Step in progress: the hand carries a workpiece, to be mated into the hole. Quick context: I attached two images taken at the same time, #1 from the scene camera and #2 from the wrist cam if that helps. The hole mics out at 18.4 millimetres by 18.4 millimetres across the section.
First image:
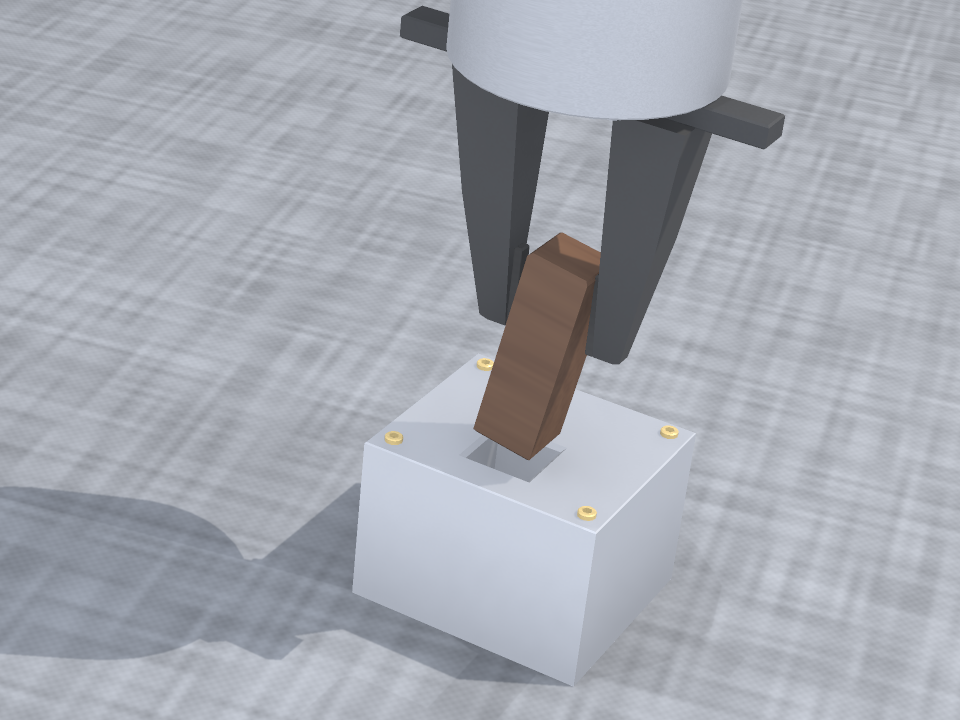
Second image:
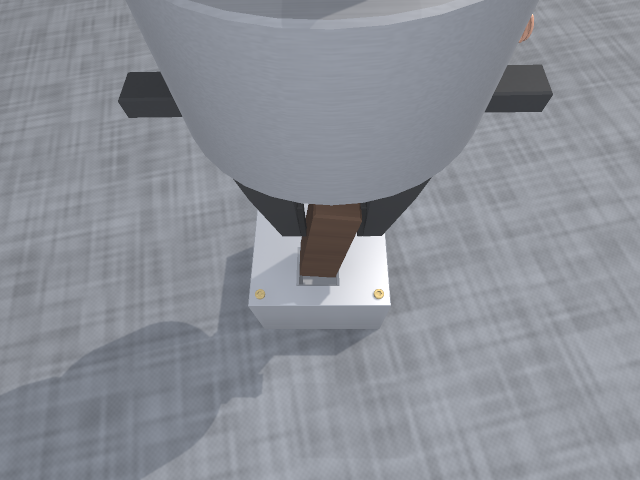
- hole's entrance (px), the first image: (513, 451)
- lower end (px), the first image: (516, 433)
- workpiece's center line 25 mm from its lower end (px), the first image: (541, 355)
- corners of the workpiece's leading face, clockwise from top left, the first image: (476, 431), (505, 408), (554, 435), (527, 459)
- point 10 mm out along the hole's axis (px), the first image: (517, 418)
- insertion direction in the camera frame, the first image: [-0.10, 0.86, 0.50]
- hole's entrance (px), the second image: (317, 265)
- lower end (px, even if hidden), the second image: (317, 260)
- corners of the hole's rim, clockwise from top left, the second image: (299, 249), (336, 248), (336, 283), (298, 283)
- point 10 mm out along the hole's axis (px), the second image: (317, 257)
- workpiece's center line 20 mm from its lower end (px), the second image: (323, 242)
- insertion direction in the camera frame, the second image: [0.03, 0.44, 0.90]
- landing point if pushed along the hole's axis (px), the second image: (317, 264)
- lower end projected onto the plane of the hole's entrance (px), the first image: (514, 450)
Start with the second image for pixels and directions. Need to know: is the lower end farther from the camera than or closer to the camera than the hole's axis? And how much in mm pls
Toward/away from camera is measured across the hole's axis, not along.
0.6 mm farther
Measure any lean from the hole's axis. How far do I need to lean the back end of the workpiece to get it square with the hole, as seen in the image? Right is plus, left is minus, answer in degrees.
-9.7°
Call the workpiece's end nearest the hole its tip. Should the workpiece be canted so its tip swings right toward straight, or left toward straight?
Right
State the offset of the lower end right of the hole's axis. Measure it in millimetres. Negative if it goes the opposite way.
0.0
